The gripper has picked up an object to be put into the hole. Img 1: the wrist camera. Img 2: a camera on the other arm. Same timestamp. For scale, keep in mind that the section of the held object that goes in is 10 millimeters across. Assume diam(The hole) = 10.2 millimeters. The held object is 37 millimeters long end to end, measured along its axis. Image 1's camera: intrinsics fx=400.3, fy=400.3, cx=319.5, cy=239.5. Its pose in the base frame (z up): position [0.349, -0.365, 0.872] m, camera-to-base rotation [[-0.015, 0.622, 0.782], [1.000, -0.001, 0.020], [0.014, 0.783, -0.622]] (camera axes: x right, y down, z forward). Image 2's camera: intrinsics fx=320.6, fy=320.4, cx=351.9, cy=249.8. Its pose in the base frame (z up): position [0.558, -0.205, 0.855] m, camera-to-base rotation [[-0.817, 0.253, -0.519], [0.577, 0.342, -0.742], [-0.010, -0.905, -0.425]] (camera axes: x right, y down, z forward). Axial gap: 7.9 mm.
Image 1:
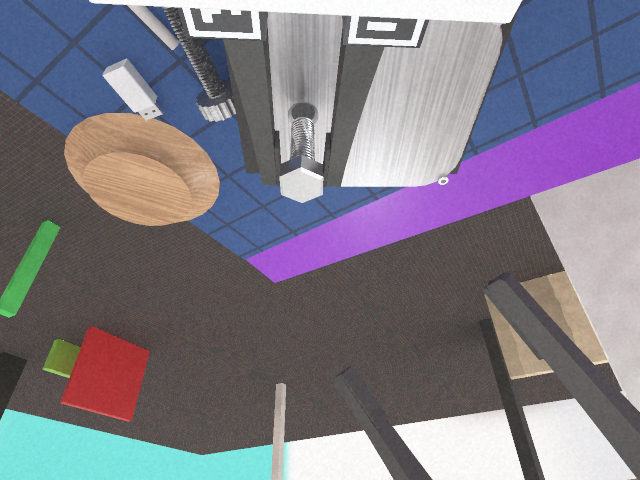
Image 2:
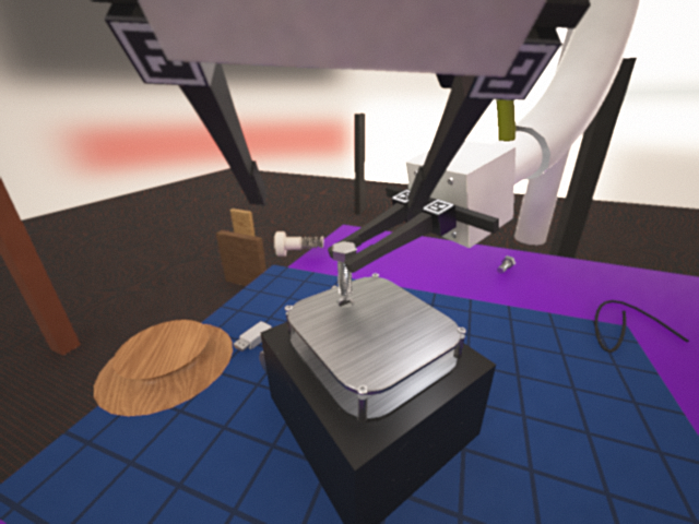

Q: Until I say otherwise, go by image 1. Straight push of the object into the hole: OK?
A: Yes. It's lined up and straight, so push it straight in.
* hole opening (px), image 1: [303, 115]
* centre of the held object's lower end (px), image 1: [302, 126]
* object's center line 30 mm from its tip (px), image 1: [301, 175]
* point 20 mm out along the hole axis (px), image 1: [302, 144]
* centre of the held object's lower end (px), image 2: [345, 292]
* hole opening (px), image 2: [345, 302]
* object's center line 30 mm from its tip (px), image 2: [344, 255]
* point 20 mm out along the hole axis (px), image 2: [344, 278]
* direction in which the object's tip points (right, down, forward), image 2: [0.01, 0.91, 0.42]
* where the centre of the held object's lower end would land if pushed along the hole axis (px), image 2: [345, 302]
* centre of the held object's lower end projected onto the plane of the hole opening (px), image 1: [303, 115]
